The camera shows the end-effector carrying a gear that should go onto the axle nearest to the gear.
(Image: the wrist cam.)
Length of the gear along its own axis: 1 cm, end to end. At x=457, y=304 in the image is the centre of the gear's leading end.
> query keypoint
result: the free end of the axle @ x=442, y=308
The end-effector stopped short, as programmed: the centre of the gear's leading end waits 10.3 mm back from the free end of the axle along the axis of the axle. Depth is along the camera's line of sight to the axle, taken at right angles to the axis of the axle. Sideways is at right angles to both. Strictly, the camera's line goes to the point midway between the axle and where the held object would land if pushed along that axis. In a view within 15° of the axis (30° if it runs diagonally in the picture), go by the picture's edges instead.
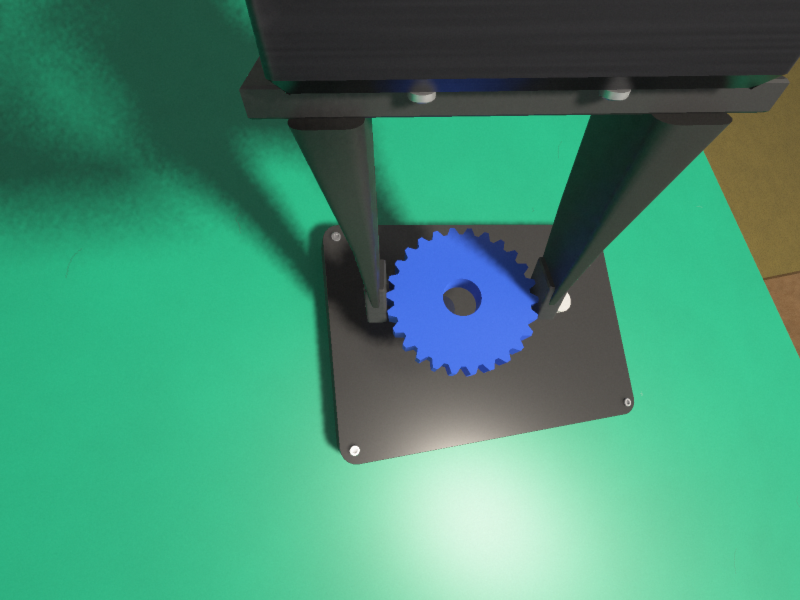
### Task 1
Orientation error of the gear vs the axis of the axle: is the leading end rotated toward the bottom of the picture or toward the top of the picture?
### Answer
Down

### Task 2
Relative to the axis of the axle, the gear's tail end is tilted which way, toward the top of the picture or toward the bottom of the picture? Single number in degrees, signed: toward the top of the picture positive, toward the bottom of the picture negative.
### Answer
10

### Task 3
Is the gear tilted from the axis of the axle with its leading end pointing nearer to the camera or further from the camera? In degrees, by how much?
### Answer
Further, 13°

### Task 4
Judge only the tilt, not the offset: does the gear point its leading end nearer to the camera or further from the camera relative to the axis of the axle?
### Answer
Further
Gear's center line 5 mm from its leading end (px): x=460, y=300
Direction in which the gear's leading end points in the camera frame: [0.00, 0.27, 0.96]
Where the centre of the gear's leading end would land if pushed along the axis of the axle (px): x=446, y=309
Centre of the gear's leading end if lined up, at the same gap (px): x=453, y=303
